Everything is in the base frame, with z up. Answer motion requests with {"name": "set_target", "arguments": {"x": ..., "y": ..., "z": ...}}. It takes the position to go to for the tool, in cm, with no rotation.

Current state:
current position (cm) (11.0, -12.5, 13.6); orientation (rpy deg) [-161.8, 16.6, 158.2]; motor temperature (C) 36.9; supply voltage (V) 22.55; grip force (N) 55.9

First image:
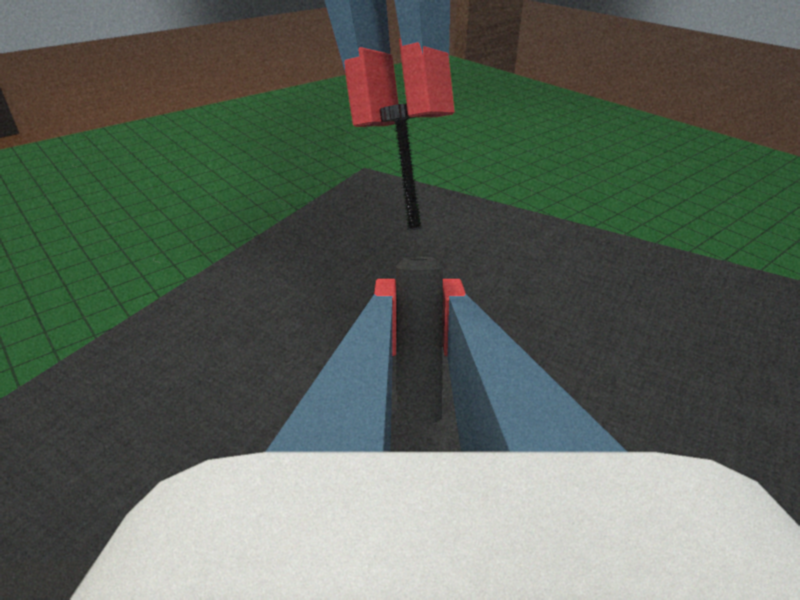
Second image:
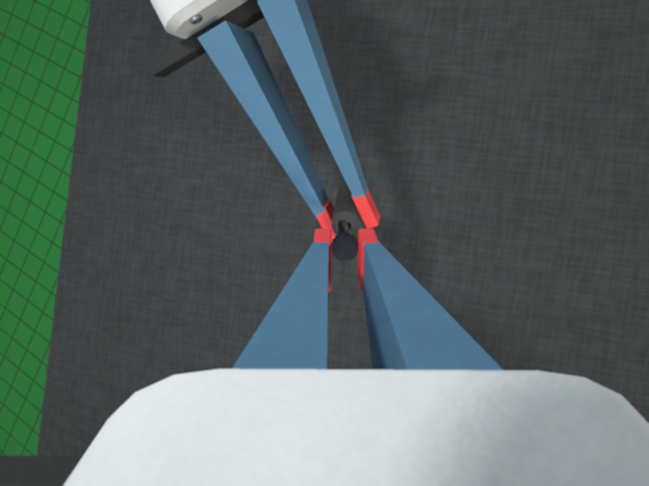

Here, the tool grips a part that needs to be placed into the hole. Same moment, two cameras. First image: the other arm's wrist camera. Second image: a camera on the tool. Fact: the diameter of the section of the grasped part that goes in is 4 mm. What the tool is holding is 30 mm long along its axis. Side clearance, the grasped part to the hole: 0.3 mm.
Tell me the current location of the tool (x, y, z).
(11.0, -12.5, 13.6)
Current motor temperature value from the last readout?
36.9 C
